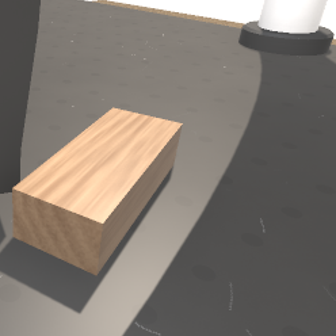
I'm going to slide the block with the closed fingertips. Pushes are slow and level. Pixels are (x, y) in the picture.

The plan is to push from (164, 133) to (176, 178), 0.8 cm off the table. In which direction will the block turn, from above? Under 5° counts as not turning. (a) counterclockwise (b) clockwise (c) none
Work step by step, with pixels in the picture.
In the picture, it goes mostly down.
The center of mass is at (106, 174). Projected to the push's height, it's at (105, 182).
The push's line passes right of the center of mass.
Pushing down, right of the center of mass, turns it clockwise.
Answer: b
